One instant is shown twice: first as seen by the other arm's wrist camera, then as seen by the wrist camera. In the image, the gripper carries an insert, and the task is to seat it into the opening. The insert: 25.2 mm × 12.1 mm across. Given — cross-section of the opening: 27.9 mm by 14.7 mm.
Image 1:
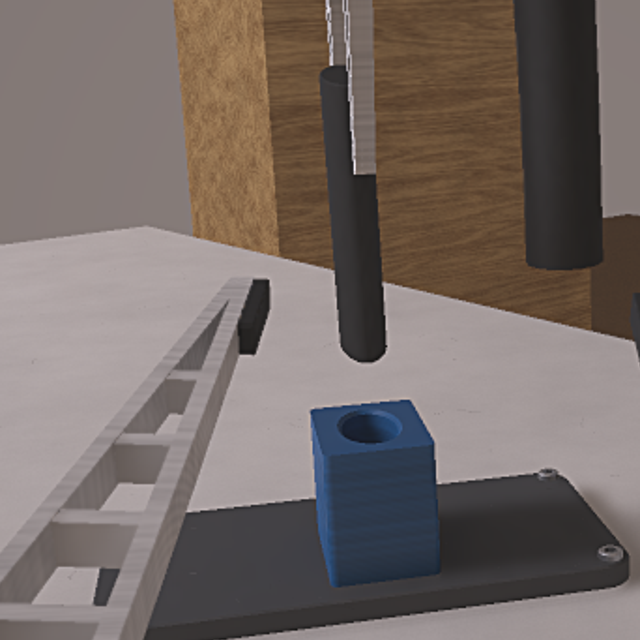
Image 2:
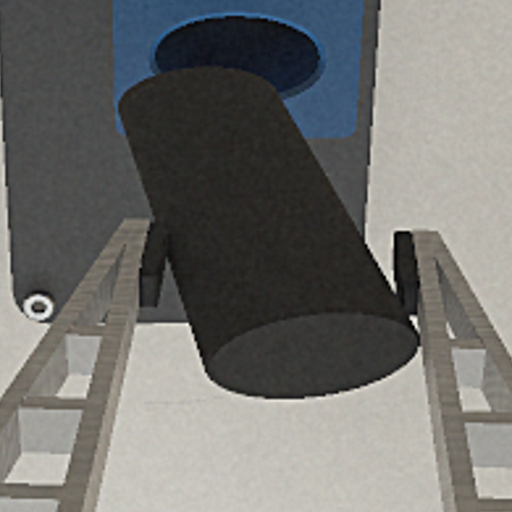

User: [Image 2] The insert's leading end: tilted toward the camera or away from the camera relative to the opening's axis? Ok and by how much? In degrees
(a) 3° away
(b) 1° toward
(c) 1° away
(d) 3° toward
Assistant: d

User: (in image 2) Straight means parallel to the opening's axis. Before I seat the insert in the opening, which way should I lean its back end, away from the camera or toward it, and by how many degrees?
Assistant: Toward the camera, by 3 degrees.

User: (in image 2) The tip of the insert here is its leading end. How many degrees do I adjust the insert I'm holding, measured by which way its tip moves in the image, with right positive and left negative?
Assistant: 10°

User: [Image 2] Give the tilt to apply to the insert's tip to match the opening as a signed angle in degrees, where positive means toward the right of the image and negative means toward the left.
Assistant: +10°

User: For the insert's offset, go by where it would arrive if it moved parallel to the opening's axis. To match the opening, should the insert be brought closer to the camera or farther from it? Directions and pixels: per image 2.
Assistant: Farther

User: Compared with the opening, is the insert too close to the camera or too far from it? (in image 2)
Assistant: Too close

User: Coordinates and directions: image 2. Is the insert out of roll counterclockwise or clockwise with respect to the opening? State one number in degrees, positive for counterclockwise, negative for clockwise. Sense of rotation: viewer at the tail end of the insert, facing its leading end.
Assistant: 0

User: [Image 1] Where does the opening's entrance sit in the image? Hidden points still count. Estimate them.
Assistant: [369, 425]

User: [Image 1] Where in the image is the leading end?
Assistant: [363, 344]

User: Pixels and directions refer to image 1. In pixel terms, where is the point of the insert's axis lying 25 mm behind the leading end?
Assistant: [357, 255]

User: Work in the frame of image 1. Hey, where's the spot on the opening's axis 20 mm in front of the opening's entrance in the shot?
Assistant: [365, 351]

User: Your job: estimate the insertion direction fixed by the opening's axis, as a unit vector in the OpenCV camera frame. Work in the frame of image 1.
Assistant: [0.04, 0.98, 0.20]

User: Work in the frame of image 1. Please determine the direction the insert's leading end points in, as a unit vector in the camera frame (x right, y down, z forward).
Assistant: [0.03, 0.93, 0.37]

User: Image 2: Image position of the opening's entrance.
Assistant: [238, 59]

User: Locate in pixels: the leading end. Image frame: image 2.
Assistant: [198, 102]

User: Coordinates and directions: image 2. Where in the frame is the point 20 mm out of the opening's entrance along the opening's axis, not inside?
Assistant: [243, 104]

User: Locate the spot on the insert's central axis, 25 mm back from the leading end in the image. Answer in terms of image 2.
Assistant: [231, 173]

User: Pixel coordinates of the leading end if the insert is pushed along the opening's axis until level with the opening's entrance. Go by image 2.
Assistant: [196, 57]

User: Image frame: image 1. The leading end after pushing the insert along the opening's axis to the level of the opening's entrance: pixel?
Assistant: [367, 418]

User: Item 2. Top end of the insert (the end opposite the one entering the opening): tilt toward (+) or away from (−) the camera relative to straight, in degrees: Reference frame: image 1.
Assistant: 10°
